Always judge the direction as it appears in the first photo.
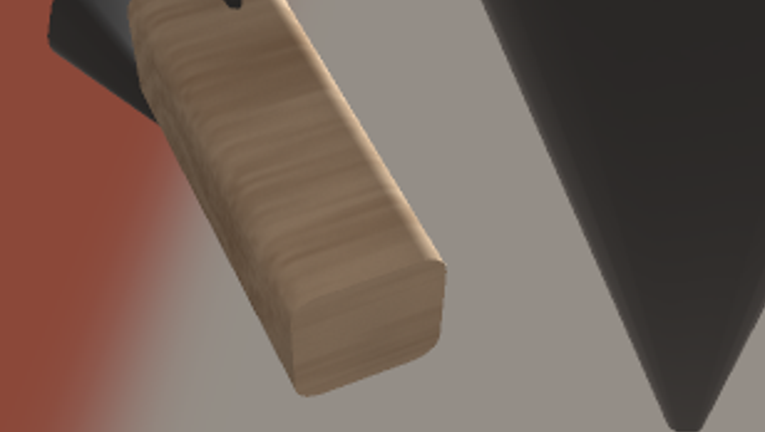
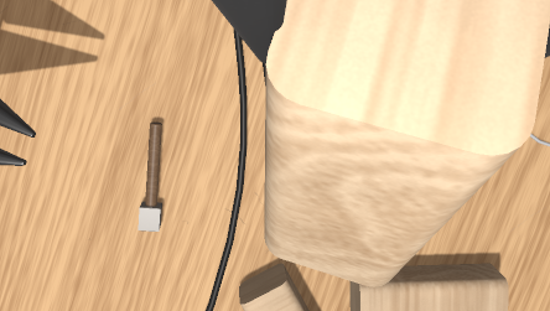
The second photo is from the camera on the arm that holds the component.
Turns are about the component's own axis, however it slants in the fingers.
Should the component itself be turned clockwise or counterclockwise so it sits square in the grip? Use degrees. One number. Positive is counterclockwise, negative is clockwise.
-18
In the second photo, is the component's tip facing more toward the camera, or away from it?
away
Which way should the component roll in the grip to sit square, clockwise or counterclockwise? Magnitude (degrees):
18° clockwise
